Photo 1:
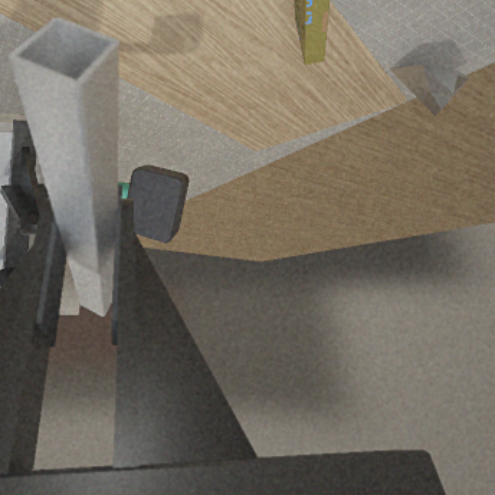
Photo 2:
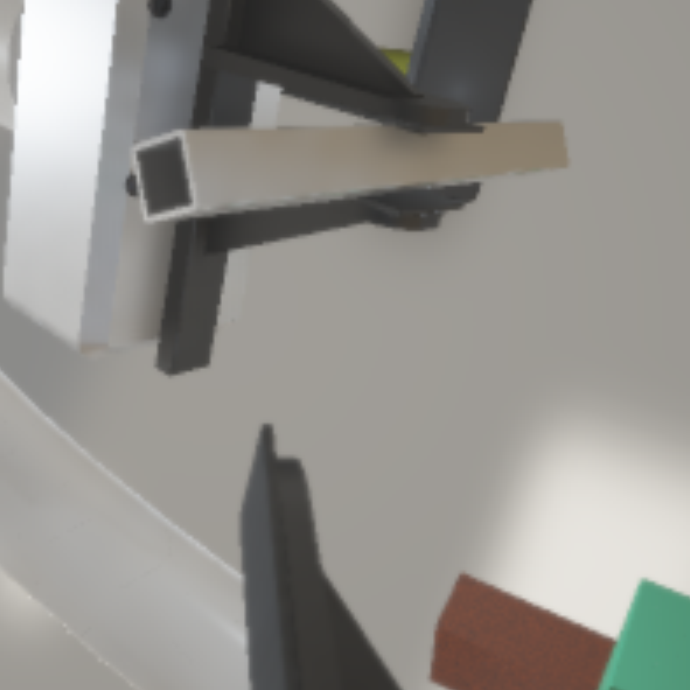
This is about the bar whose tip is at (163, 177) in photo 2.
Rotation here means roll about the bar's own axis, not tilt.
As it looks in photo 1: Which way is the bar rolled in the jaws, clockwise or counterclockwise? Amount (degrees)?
clockwise, 27°

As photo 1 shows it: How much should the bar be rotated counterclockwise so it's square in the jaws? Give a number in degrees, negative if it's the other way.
+27

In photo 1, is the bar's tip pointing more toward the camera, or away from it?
away
